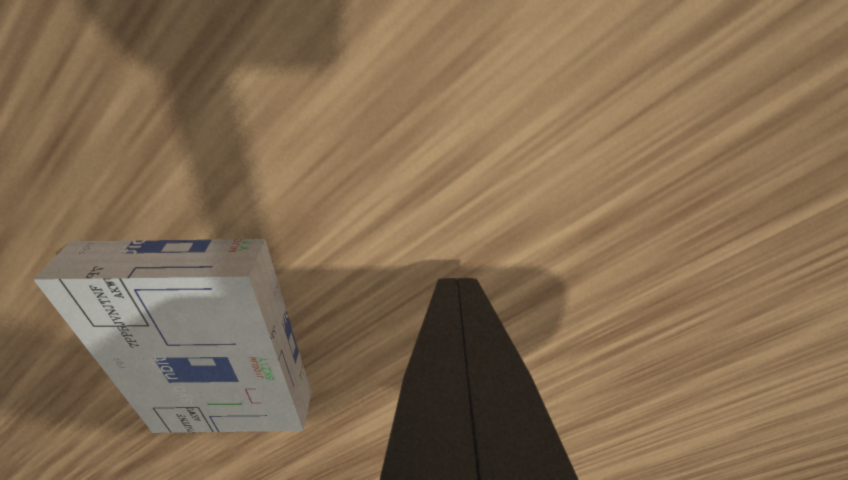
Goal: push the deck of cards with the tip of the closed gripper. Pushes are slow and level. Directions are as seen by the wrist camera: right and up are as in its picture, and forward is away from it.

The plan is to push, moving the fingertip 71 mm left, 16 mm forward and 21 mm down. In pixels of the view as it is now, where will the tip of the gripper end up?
(237, 342)

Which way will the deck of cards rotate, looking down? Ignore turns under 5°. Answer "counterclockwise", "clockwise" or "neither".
neither

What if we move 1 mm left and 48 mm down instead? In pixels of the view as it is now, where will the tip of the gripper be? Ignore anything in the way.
(454, 447)
